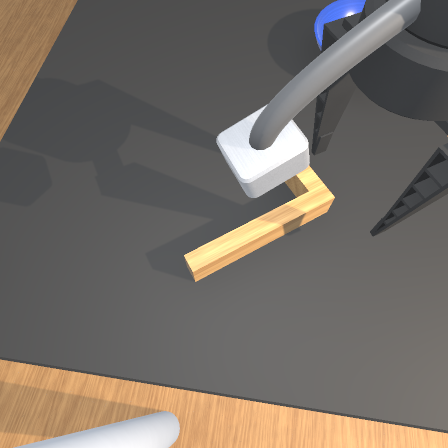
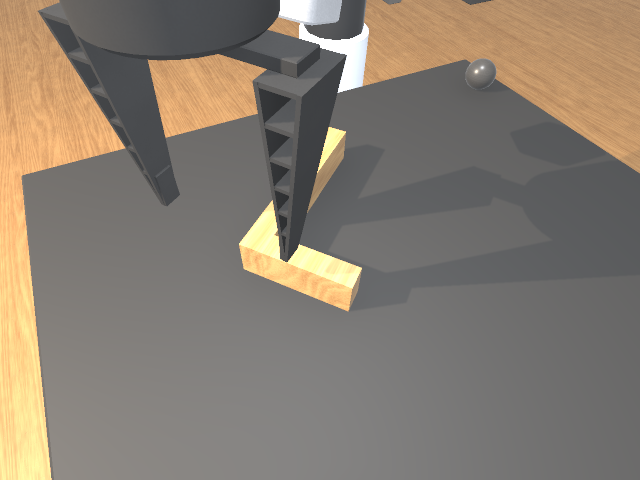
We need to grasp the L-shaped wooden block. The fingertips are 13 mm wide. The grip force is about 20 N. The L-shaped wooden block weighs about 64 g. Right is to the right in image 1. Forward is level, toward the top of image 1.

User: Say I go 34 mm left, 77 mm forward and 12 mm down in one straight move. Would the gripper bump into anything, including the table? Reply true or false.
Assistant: false
